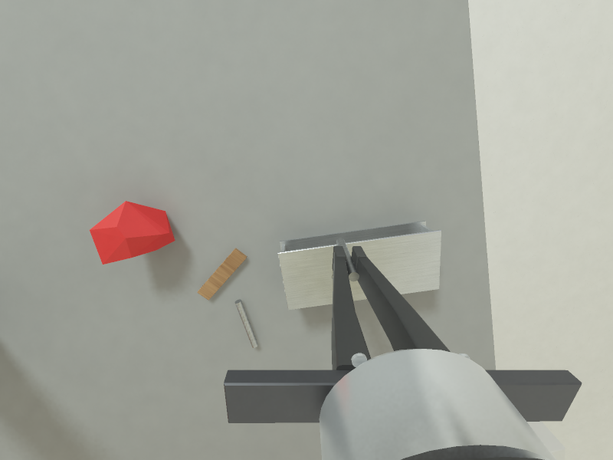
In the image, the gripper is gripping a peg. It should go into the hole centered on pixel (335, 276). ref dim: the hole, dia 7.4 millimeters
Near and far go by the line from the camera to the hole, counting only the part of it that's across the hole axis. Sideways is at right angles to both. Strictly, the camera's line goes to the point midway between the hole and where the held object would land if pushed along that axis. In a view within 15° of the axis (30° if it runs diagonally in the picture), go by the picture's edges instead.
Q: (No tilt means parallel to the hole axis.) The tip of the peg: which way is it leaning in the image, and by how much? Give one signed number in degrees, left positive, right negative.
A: -1.8°
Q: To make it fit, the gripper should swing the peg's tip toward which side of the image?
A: Left
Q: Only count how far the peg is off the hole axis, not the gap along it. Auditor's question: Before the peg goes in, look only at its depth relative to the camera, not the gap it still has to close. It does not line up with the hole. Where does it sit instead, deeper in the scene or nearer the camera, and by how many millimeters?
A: Nearer the camera, 32.8 mm
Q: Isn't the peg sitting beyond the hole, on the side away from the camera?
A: No
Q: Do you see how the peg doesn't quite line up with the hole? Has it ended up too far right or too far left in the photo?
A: It's ended up too far right.
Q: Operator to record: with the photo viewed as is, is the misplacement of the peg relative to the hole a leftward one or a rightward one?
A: Rightward
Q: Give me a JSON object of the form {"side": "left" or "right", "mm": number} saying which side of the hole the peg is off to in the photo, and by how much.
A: {"side": "right", "mm": 15.9}
